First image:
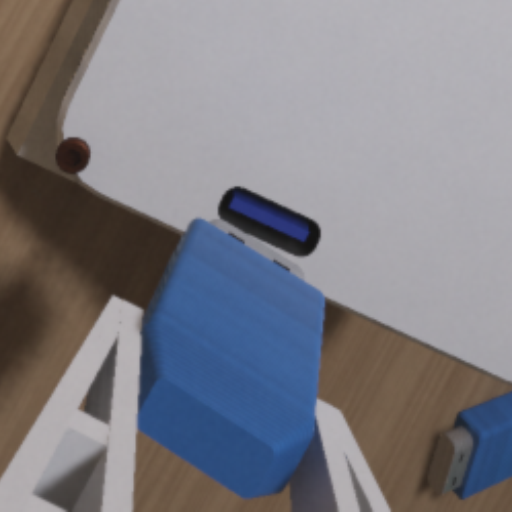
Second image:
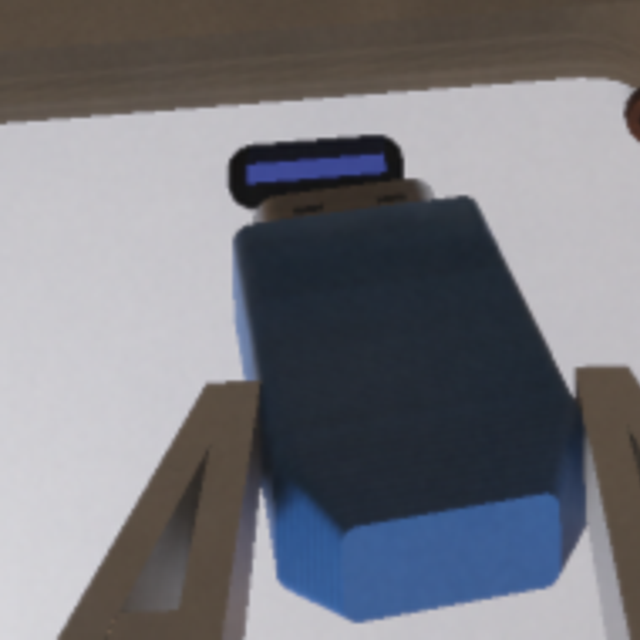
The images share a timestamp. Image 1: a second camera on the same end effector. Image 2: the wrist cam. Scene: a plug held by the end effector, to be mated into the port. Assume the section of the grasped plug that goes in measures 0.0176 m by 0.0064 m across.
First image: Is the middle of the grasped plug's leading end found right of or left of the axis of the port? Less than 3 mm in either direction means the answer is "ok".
Left

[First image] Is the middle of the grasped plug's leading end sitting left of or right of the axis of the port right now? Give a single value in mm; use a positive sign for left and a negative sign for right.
3.7

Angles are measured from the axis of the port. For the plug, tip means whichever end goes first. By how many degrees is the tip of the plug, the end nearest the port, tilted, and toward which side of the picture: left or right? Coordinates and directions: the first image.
8.8° to the right

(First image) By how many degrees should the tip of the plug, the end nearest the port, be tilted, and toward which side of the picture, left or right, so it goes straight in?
8.8° to the left

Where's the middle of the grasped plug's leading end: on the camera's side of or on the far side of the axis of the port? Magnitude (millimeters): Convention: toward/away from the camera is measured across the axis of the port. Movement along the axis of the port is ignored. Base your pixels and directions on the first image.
Camera's side, 0.6 mm

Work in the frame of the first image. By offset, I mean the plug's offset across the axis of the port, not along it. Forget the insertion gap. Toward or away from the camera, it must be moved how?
Away from the camera

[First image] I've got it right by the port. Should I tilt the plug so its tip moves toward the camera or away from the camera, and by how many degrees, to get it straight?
Tip toward the camera, 6.1°

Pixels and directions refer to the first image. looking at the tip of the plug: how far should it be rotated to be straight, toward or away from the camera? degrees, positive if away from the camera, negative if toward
-6.1°

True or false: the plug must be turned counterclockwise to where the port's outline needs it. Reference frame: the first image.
True

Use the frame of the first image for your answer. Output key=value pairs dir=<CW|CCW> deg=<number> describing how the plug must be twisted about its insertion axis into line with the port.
dir=CCW deg=2.4
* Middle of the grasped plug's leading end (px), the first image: (251, 260)
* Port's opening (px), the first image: (269, 221)
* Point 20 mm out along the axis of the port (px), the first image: (279, 285)
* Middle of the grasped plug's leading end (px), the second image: (344, 219)
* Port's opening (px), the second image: (315, 172)
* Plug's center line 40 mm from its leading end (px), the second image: (433, 497)
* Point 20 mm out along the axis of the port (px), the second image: (305, 279)
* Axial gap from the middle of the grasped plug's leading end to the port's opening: 12.8 mm
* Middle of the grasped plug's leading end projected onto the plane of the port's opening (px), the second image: (348, 155)
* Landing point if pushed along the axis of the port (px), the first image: (247, 221)
